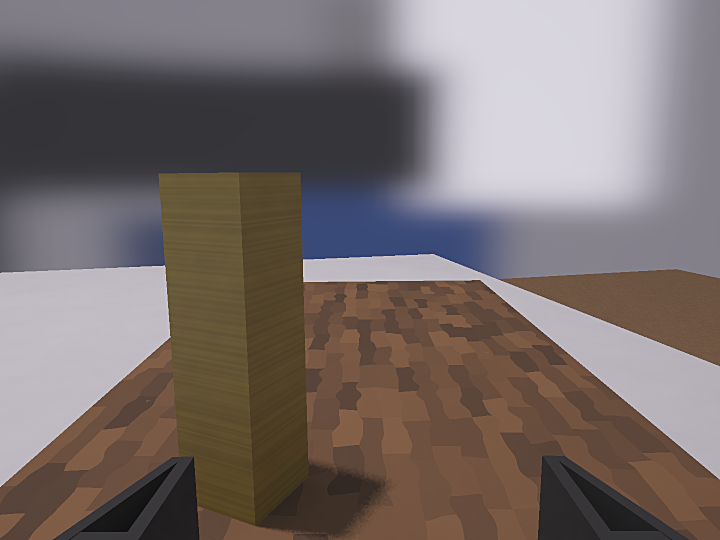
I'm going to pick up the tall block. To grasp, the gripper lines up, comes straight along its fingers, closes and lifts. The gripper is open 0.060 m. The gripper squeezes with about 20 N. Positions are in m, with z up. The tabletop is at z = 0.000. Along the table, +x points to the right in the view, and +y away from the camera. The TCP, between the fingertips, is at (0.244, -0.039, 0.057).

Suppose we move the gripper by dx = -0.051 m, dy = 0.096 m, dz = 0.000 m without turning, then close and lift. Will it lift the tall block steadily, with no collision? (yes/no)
yes

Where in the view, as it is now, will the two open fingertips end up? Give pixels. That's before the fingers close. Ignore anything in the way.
(134, 339) and (304, 339)

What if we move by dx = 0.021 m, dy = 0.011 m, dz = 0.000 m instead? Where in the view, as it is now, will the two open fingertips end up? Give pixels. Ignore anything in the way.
(319, 468) and (627, 467)

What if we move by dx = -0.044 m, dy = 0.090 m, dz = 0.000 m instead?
(145, 344) and (321, 343)
